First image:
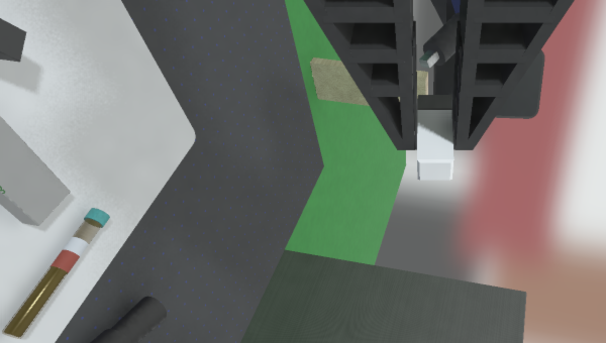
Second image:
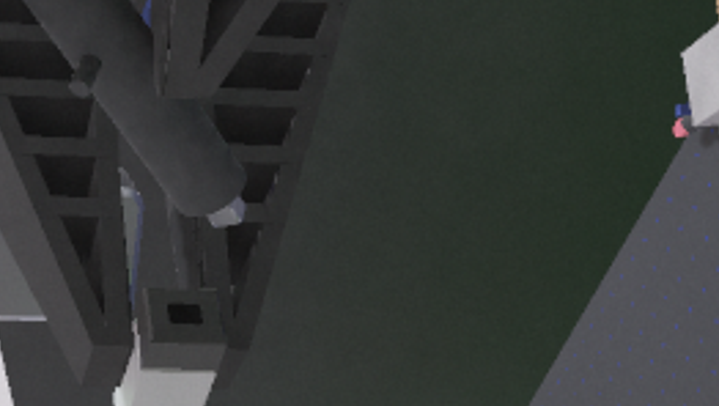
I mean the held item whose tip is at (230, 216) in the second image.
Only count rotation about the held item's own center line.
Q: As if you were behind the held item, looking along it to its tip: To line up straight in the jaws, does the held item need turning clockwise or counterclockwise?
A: Counterclockwise
